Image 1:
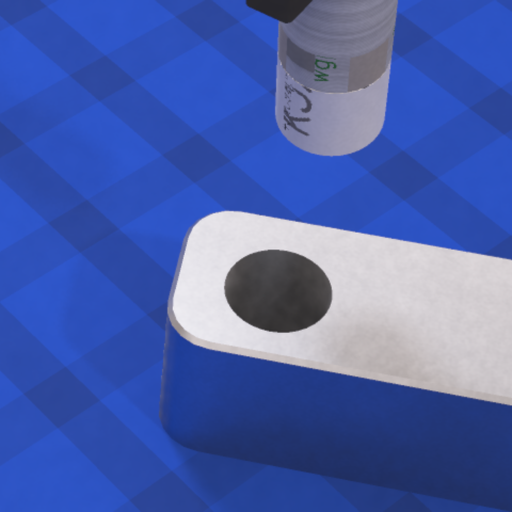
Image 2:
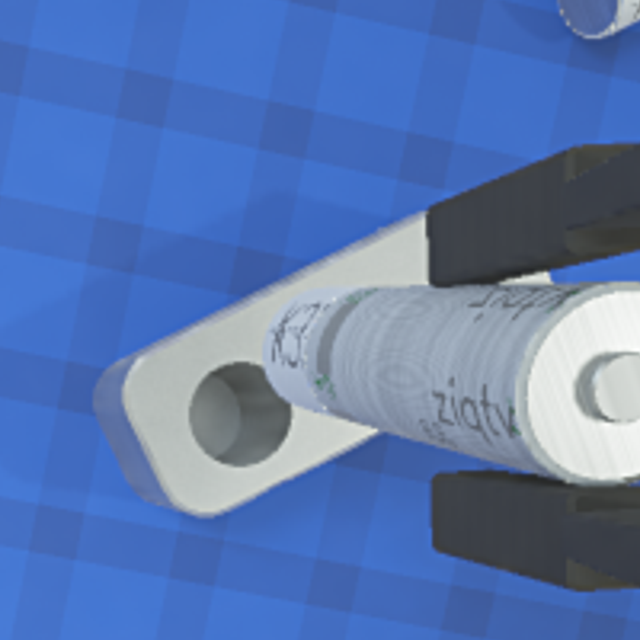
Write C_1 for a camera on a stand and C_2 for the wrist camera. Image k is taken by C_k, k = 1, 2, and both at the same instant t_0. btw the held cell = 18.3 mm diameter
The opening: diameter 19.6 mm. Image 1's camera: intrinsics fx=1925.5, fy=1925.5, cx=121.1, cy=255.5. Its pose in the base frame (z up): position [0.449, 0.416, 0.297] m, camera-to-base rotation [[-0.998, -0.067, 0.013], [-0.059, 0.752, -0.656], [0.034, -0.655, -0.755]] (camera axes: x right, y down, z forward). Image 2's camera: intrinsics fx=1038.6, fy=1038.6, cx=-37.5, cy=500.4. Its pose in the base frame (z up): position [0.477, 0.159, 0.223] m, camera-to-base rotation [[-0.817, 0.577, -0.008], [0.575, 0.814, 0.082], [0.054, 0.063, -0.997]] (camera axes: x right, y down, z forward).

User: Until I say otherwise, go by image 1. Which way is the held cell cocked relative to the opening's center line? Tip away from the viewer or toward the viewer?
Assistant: away

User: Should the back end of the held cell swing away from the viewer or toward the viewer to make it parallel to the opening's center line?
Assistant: away

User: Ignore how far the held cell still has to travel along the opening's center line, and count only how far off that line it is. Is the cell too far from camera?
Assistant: Yes

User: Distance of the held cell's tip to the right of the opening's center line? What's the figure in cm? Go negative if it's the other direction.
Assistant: +0.4

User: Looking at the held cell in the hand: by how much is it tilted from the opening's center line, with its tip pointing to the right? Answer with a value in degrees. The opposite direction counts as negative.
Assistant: +3.1

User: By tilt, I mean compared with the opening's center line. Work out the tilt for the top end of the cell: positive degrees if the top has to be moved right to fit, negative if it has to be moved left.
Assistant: +3.1°
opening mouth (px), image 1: (278, 290)
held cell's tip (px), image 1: (329, 114)
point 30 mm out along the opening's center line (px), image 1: (295, 176)
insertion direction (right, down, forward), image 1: [-0.03, 0.66, 0.75]
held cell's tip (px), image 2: (321, 349)
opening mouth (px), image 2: (240, 414)
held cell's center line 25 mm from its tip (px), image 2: (401, 359)
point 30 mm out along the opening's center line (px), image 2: (301, 410)
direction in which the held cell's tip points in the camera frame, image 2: [-0.06, -0.19, 0.98]
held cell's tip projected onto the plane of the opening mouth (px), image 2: (240, 366)
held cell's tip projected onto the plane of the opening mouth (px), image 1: (305, 261)
